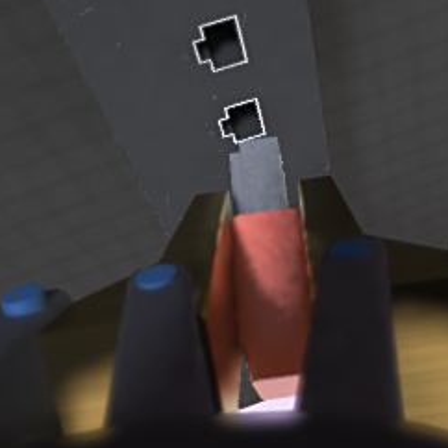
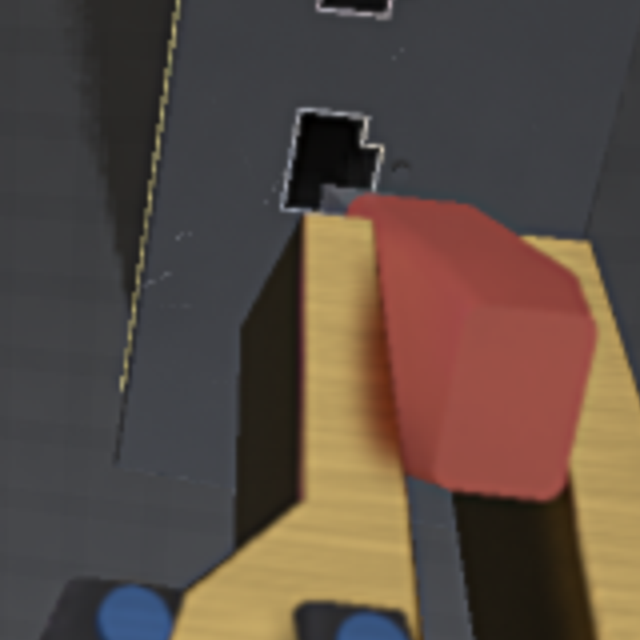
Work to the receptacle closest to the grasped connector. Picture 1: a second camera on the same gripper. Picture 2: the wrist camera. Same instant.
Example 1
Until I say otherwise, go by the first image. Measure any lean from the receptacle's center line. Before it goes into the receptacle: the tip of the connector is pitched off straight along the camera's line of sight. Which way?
Toward the lens
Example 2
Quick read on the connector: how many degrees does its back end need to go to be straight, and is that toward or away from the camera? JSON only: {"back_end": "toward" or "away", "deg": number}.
{"back_end": "toward", "deg": 7.4}
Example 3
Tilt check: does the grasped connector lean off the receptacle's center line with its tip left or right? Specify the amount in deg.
Right, 11.0°
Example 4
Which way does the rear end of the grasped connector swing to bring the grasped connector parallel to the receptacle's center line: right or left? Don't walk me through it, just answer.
Right
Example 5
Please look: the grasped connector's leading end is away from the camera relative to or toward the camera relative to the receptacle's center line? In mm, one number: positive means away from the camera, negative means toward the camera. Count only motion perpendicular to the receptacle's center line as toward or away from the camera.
+1.8
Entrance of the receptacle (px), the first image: (224, 44)
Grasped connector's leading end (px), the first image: (262, 155)
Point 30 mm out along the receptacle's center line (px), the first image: (260, 148)
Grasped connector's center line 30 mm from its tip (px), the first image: (280, 321)
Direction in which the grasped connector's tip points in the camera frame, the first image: [-0.10, -0.83, 0.55]
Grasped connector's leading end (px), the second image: (346, 246)
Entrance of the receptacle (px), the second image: (323, 163)
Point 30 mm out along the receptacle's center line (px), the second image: (341, 263)
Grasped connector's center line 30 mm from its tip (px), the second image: (461, 354)
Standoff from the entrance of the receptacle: 30.2 mm
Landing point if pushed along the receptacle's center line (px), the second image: (327, 149)
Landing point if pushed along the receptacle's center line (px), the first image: (225, 51)
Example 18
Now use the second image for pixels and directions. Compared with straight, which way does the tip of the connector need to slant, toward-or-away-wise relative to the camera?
Toward the camera
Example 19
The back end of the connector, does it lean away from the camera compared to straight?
No
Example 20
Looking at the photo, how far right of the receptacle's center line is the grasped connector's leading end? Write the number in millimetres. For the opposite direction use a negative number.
+0.7
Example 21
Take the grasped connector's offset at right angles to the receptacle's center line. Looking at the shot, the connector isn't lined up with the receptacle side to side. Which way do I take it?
Left
